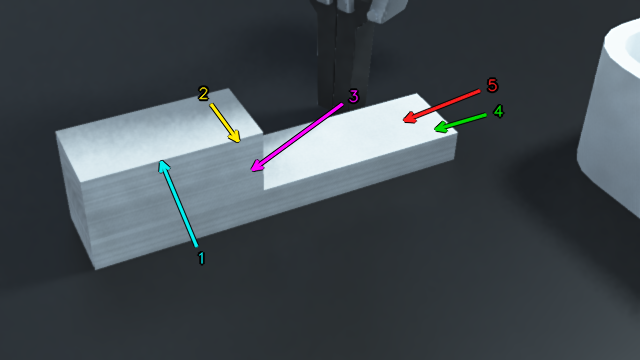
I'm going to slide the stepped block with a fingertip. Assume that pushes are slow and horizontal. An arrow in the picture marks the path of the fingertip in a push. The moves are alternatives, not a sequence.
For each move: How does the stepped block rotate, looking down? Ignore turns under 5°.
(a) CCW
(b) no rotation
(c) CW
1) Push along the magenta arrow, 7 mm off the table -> c
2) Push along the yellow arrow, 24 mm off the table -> c
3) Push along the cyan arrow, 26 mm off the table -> c
